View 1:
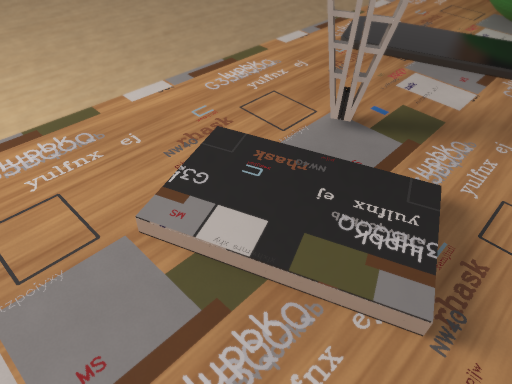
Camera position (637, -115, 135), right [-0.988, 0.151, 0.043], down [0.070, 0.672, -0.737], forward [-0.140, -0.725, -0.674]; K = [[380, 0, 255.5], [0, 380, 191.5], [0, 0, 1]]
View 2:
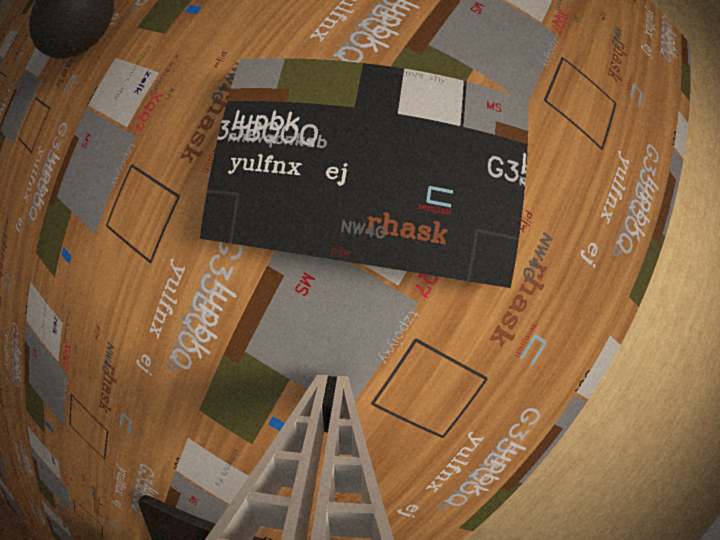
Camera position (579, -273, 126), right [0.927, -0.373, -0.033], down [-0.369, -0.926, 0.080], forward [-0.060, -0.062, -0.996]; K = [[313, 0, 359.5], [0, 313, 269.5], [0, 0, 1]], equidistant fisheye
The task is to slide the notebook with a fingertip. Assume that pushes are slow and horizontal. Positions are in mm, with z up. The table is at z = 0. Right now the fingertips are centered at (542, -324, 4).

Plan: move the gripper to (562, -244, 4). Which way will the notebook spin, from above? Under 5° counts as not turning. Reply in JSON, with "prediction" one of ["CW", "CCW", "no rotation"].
{"prediction": "CW"}

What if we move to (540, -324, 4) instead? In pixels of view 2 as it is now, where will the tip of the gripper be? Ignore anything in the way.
(329, 391)

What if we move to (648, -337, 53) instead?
(632, 355)

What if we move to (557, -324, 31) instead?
(365, 409)
